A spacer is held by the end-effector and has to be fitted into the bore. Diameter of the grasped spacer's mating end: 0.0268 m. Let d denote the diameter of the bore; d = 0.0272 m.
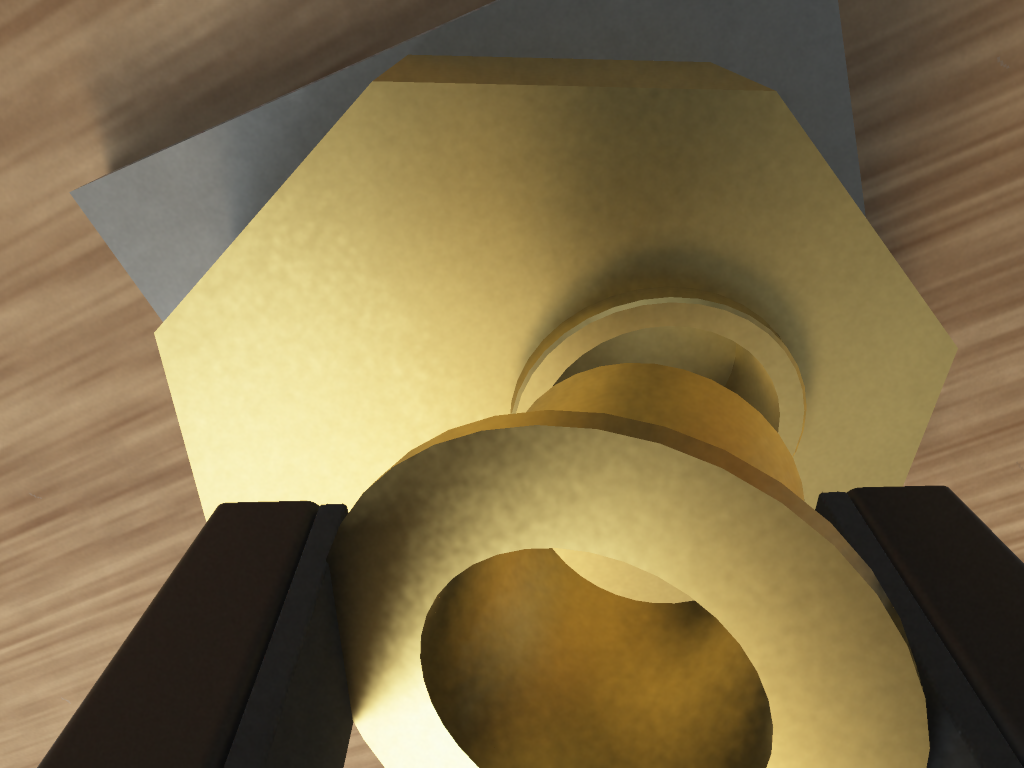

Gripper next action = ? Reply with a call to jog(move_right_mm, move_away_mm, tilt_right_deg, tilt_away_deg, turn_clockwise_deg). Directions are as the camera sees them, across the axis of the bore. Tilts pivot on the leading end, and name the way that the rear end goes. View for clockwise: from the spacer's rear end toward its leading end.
jog(3.2, 5.1, 15, 14, 0)
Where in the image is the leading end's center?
[643, 503]
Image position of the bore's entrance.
[657, 434]
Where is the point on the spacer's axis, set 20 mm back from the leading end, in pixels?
[593, 663]
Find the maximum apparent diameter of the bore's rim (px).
245 px
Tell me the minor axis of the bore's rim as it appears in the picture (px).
194 px
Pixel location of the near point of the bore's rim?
[630, 331]
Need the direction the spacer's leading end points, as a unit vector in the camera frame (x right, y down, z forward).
[0.32, -0.35, 0.88]
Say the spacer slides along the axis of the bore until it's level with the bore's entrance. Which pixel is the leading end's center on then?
[619, 405]
